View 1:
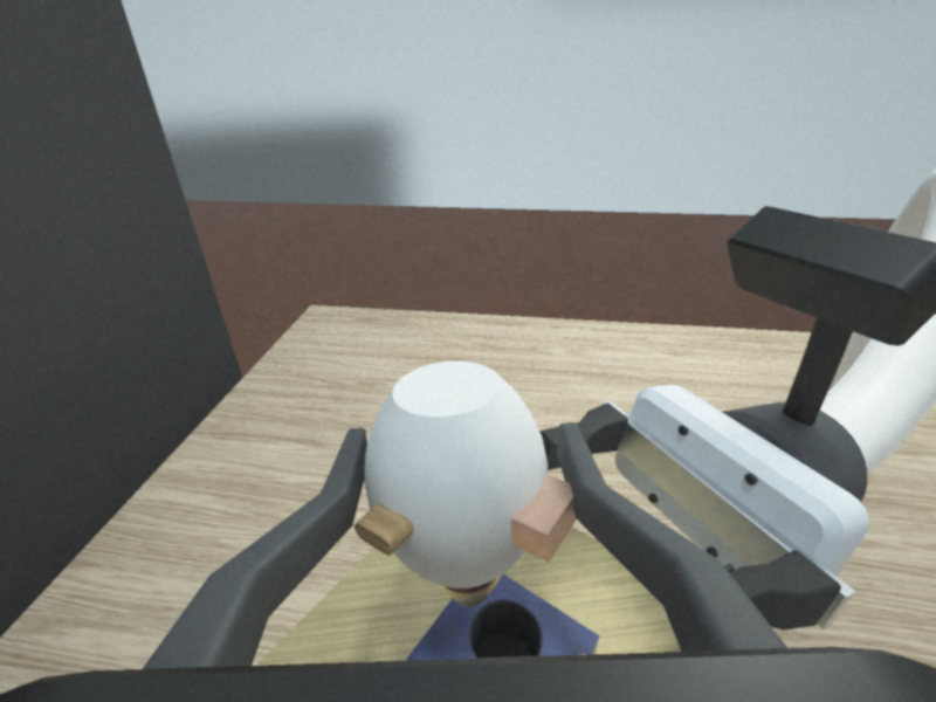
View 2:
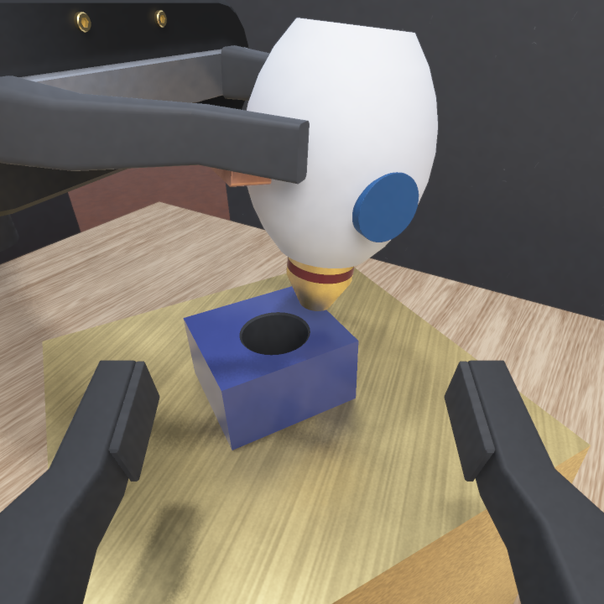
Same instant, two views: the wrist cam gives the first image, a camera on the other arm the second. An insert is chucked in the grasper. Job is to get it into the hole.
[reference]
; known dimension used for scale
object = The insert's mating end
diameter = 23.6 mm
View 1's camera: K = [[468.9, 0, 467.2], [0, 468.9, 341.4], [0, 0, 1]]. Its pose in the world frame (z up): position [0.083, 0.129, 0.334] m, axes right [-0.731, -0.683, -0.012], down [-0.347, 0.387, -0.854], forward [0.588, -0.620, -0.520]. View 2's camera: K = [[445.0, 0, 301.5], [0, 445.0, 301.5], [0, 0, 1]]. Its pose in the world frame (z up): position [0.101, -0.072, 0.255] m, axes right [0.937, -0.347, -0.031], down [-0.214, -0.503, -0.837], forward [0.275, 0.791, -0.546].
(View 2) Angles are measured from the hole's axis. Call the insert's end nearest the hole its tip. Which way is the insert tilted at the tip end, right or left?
Left

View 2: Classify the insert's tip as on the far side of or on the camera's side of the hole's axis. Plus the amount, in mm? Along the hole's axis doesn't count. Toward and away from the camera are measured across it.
Far side, 5.5 mm

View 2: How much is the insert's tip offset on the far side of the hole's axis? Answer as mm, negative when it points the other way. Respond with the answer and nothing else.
5.5
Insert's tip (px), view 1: (470, 592)
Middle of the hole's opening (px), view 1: (505, 635)
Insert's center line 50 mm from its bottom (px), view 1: (458, 487)
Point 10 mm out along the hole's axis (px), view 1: (506, 620)
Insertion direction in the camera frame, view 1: [0.01, 0.85, 0.52]
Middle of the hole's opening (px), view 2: (274, 332)
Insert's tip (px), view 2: (315, 302)
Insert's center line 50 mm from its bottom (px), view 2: (334, 168)
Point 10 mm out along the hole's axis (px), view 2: (273, 309)
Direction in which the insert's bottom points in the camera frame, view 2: [-0.11, 0.84, 0.53]
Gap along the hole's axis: 8.7 mm
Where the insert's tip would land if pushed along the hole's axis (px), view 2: (315, 321)
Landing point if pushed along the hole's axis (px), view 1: (471, 605)

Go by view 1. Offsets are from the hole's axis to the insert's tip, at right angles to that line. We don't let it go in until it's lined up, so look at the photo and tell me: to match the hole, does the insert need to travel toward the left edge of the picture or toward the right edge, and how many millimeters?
Toward the right edge, 12.9 mm

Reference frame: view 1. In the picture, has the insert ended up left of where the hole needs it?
Yes
